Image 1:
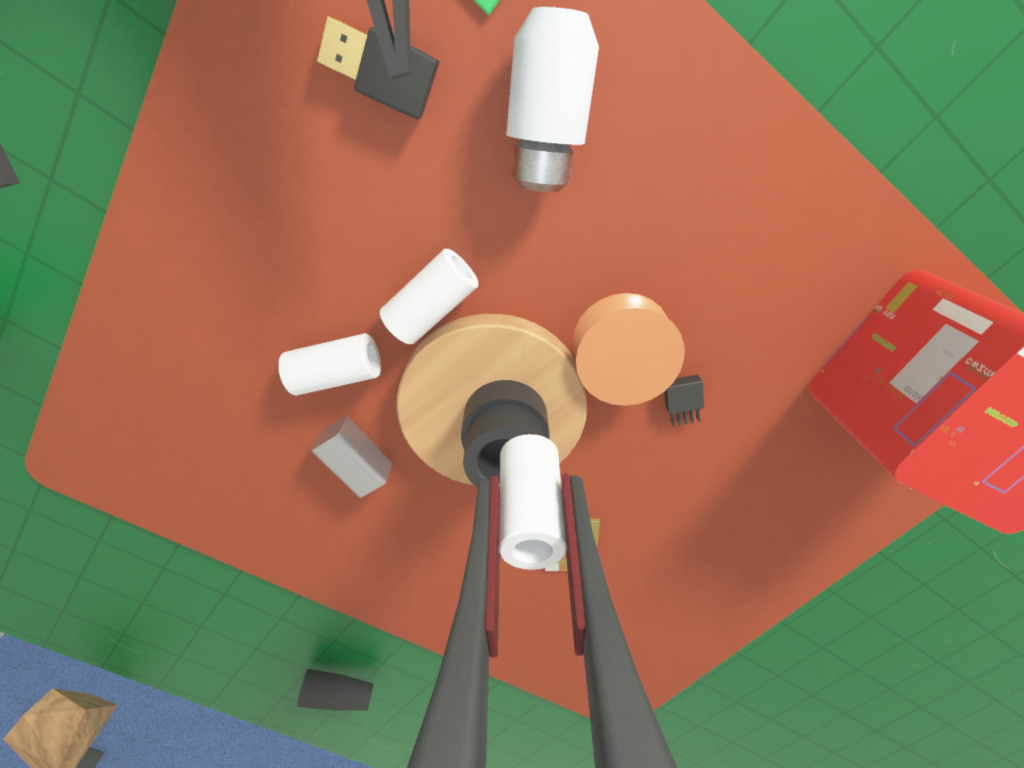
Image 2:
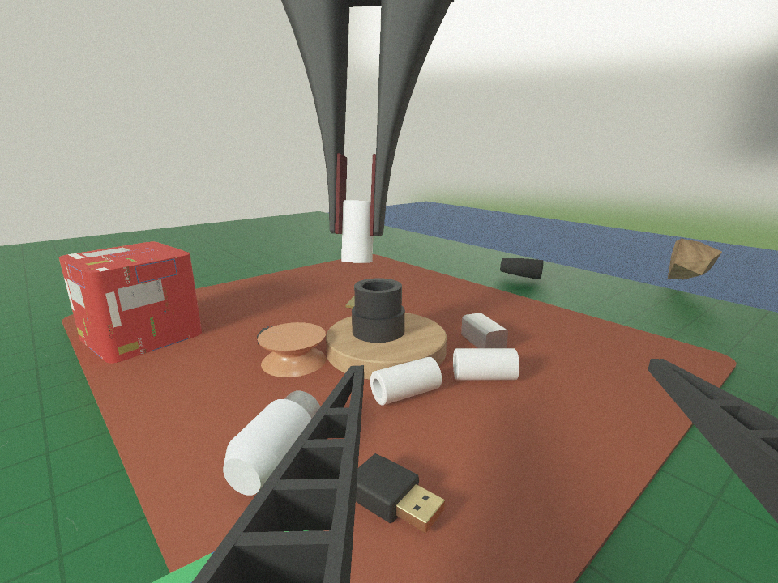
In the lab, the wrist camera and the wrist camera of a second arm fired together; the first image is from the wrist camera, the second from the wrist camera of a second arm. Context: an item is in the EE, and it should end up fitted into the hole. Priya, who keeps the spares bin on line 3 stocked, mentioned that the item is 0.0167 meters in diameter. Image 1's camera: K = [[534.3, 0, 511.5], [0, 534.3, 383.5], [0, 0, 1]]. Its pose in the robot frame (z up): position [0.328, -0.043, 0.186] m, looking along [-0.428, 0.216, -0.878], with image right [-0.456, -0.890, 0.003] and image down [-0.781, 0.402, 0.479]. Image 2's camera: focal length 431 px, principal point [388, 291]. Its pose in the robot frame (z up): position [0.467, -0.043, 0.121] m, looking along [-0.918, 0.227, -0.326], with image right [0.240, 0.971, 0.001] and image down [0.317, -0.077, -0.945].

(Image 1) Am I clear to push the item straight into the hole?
No. Swing the item's rear end 11 degrees to the near side, pivoting on its leading end. Move the item 0.0076 m left and 0.0169 m to the far side. Then push it straight in.
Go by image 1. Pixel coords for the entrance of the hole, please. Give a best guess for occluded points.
[504, 463]
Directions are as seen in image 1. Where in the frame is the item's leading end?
[529, 455]
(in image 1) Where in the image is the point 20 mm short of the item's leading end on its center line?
[531, 511]
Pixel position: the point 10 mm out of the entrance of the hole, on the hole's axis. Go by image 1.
[504, 482]
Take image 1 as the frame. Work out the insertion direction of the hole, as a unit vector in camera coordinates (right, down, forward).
[0.00, -0.48, 0.88]
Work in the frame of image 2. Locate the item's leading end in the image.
[356, 261]
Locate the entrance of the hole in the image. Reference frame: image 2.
[378, 285]
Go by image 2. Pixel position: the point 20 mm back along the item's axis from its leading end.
[358, 224]
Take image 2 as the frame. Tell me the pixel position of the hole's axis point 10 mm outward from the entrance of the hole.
[378, 268]
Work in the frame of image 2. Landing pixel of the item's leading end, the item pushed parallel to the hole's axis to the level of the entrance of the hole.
[357, 293]
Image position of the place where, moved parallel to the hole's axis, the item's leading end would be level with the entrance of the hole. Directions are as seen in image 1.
[527, 420]
